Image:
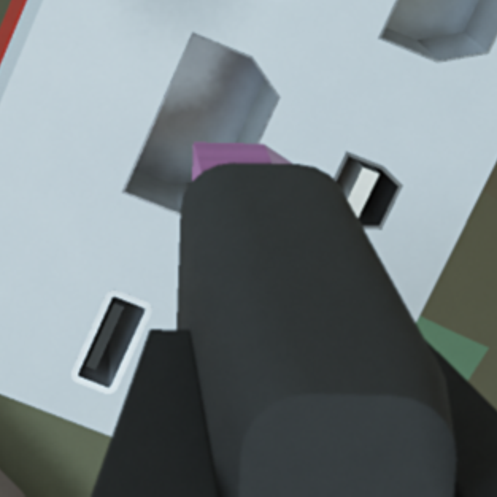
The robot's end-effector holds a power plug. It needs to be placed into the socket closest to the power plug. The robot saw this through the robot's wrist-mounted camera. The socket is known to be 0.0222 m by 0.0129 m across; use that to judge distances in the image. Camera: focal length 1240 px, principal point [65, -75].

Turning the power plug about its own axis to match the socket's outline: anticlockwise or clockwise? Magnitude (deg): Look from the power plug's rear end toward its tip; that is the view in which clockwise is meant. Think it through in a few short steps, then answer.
Across its tip, its midline runs from [189, 237] to [305, 240]
Matched to the socket, that would run from [194, 217] to [300, 260]
So it's rolled about 21° anticlockwise
Final answer: 21° clockwise
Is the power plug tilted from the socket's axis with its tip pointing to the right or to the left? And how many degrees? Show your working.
Tip at [247, 239]
30 mm back along its center line: [294, 385]
If it were straight, that would be at [294, 387]
The difference has a component of 0.2 px to the right
At about 11.84 px/mm, that's 0.2 / 11.84 = 0.0 mm
Its rear end leans asin(0.0 / 30) = 0° that way
Final answer: 0°
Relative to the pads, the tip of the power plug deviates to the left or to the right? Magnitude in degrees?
0°
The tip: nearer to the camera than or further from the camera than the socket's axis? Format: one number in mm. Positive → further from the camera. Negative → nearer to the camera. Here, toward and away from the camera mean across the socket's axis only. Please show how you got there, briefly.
Tip at [247, 239], socket at [205, 132]
Gap along the axis ≈ 22.7 mm
Pushed straight in, it lands at [223, 163]
Its miss has a component of 34.3 px further from the camera
Scale that way ≈ 7.55 px/mm
Offset = 34.3 / 7.55 = 4.5 mm
Final answer: 4.5
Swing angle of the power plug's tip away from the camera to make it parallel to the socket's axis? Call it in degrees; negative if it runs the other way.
-1
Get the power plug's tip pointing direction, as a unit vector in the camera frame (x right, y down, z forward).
[0.01, -0.16, 0.99]
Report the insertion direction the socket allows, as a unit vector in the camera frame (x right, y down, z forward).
[0.01, -0.17, 0.99]
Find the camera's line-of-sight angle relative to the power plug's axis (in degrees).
25
